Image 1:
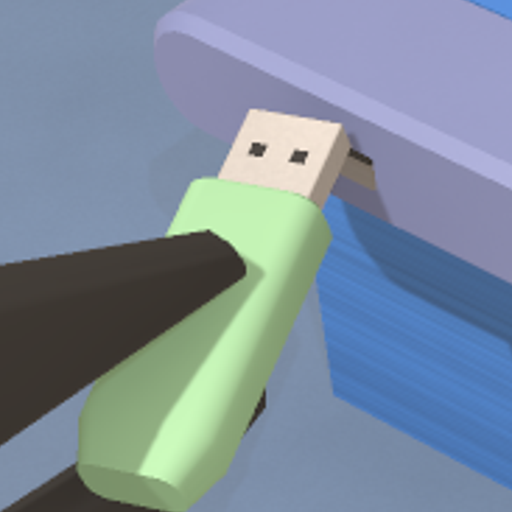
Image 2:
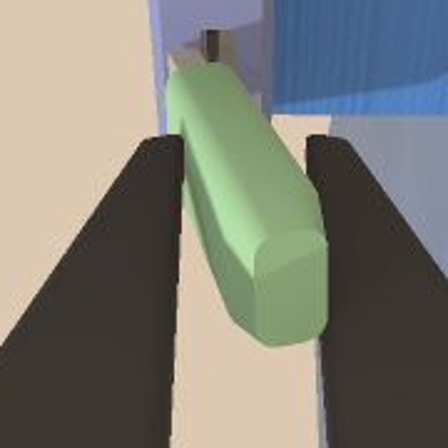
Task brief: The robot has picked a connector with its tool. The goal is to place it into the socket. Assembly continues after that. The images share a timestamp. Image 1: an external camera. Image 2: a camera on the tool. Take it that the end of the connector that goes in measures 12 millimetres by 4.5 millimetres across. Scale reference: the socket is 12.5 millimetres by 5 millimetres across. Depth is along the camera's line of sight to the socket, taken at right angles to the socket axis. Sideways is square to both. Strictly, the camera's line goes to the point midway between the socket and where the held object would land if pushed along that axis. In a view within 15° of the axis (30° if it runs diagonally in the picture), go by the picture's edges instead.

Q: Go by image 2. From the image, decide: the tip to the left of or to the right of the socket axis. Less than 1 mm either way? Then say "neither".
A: left
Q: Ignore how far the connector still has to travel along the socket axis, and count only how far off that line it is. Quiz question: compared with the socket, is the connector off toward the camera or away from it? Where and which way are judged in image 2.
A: Away from it
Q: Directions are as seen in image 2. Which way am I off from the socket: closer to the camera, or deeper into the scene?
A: Deeper into the scene.
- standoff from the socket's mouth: 2.4 mm
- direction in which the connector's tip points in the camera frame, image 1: [0.32, -0.80, 0.51]
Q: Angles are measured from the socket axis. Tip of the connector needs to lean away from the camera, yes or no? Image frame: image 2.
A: No
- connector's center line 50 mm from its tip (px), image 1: [133, 484]
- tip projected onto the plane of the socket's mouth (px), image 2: [185, 76]
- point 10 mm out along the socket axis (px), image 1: [277, 200]
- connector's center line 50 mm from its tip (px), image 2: [289, 286]
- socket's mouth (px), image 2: [217, 63]
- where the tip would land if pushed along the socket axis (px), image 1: [315, 115]
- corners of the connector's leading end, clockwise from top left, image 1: [249, 106], [343, 122], [352, 146], [259, 130]
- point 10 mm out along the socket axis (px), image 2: [215, 110]
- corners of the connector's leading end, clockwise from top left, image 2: [167, 50], [197, 47], [200, 121], [171, 126]
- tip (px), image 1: [301, 126]
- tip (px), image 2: [184, 87]
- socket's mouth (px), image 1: [335, 156]
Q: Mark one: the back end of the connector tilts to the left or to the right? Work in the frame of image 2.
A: right
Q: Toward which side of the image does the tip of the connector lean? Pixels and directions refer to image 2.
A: Left
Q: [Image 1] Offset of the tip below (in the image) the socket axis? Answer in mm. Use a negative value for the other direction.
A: -5.2
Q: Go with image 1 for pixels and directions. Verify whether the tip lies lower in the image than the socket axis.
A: no
